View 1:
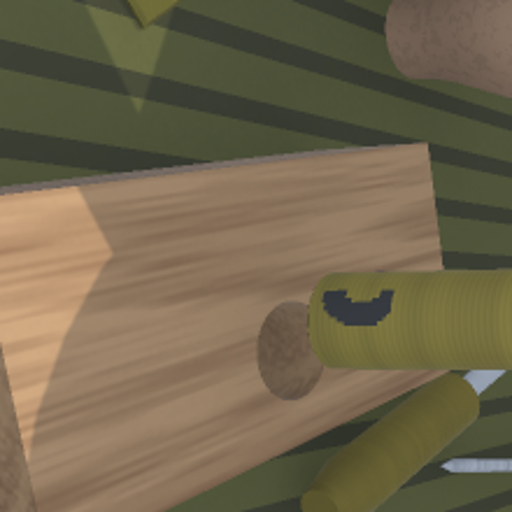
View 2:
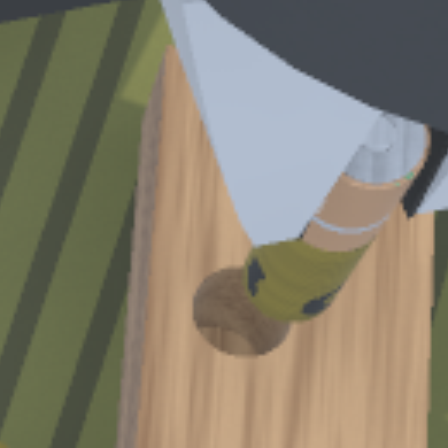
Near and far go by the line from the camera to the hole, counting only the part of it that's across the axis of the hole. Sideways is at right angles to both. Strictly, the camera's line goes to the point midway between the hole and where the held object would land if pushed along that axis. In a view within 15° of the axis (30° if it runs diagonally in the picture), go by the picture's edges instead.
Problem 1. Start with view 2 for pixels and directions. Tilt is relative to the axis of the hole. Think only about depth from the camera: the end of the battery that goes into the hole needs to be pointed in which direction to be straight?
Toward the camera
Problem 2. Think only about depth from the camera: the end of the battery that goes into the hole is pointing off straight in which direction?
Away from the camera
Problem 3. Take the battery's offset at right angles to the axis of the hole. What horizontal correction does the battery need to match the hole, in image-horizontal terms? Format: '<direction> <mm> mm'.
left 3.1 mm
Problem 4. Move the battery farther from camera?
No
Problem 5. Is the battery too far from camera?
Yes
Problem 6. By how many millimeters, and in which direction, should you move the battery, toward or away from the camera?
2.5 mm toward the camera
